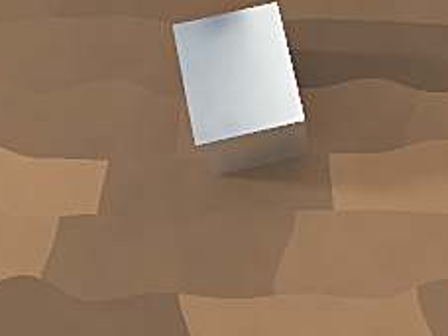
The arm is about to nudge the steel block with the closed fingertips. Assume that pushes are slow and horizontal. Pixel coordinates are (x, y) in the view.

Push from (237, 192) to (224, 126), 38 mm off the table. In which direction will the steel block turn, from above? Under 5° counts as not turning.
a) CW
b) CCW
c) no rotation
a
